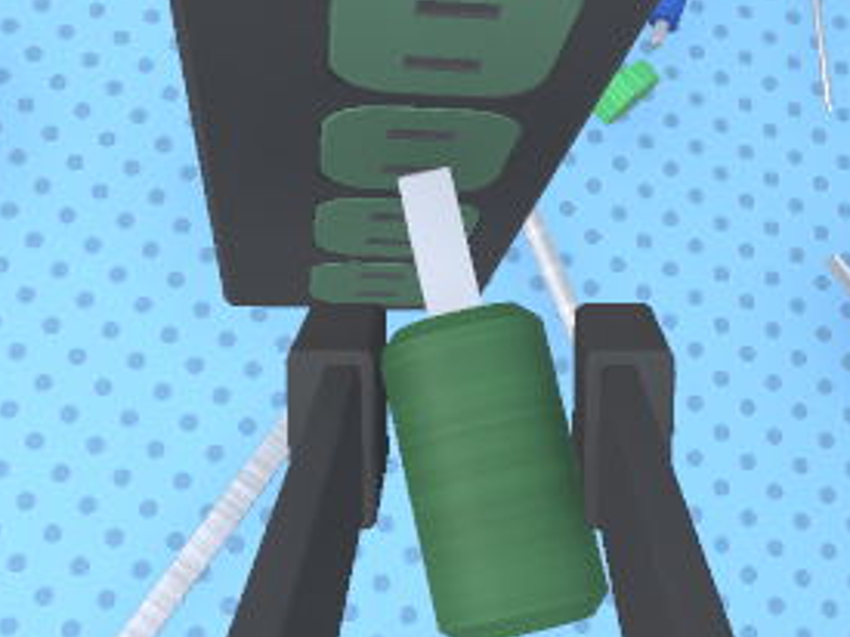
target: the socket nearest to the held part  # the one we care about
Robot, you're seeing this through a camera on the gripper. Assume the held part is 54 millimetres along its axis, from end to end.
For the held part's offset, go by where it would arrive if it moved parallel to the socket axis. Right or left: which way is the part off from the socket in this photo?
It's off to the right.
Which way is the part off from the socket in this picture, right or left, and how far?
Right, 1 mm
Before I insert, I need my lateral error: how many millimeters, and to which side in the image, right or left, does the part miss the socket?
1 mm, right
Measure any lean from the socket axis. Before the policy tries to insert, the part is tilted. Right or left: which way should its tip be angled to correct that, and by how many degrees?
Right, 12.8 degrees
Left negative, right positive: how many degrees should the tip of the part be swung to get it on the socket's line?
12.8°
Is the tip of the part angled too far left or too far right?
Too far left
